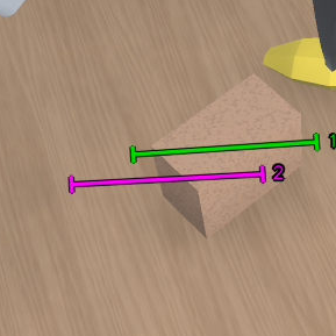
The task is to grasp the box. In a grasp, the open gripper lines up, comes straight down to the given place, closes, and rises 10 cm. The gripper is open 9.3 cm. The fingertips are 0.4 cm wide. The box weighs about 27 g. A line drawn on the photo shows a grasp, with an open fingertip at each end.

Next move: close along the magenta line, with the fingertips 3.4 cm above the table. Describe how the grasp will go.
It slips out as the fingers close.
